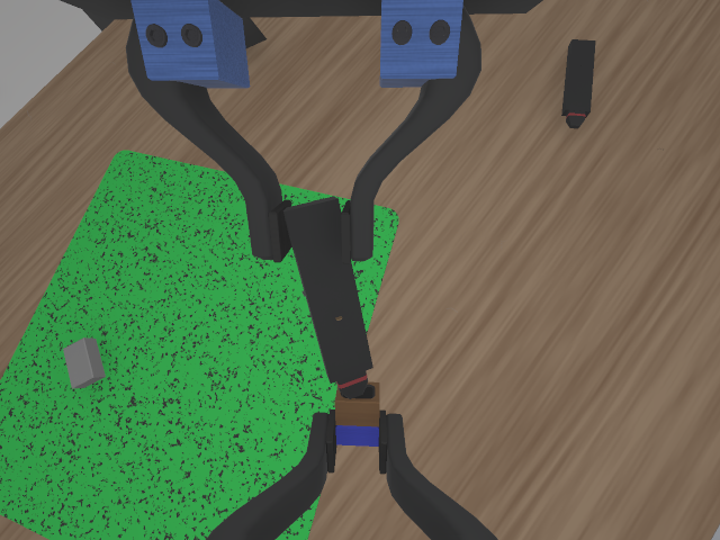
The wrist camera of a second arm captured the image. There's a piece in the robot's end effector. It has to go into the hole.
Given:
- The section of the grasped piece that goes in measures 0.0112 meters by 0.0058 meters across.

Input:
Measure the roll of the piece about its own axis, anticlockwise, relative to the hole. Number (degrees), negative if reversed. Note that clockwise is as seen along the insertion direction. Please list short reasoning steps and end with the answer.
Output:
Across its leading end, its midline runs from (347, 397) to (362, 391)
Matched to the hole, that would run from (347, 395) to (363, 393)
So it's rolled about 21° anticlockwise
=> 21
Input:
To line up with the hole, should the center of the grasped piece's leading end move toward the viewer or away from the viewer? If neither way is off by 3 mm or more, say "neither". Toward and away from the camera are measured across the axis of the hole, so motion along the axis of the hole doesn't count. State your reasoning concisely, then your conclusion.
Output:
Leading end at (355, 394), hole at (358, 391)
Gap along the axis ≈ 0.7 mm
Pushed straight in, it lands at (355, 395)
Its miss has a component of 4.6 px toward the viewer
Scale that way ≈ 1.9 px/mm
Offset = 4.6 / 1.9 = 2.4 mm
=> neither
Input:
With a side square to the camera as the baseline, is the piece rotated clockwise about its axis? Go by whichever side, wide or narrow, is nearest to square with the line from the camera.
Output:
No
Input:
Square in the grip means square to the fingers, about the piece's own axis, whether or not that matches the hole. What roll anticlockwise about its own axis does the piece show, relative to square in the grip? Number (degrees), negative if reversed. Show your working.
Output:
Across its leading end, its midline runs from (347, 397) to (362, 391)
Square in the fingers, that would run from (347, 395) to (363, 393)
So it's rolled about 21° anticlockwise
=> 21
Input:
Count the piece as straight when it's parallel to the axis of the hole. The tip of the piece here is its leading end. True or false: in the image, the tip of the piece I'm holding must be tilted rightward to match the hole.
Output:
False
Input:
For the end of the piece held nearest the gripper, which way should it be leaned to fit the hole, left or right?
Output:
right
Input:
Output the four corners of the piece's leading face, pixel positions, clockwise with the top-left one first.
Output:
(346, 394), (361, 388), (363, 394), (349, 399)
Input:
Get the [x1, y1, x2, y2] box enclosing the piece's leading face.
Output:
[346, 388, 363, 399]
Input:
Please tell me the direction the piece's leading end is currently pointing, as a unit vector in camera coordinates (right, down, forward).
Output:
[0.18, 0.91, 0.37]
